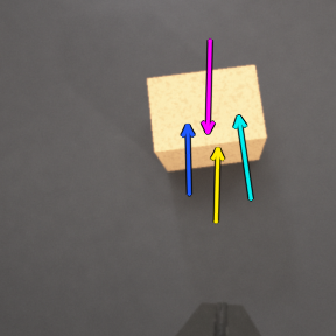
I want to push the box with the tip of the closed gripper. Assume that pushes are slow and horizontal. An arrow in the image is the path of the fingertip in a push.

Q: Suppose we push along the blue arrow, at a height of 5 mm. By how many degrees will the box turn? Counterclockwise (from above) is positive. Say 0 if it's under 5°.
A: -42
